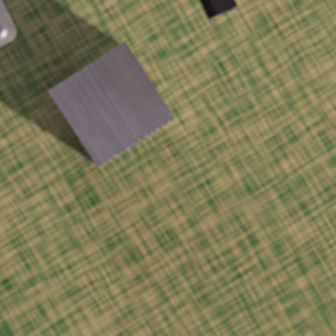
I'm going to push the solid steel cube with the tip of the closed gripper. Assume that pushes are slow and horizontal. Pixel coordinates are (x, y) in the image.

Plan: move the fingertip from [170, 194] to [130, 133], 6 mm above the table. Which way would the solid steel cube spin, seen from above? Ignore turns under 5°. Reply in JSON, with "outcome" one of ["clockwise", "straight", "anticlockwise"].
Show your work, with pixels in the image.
In the image, it goes mostly up.
The center of mass is at [112, 105].
The push's line passes through the center of mass.
Pushing up, through the center of mass, slides it with almost no turn.
Answer: {"outcome": "straight"}
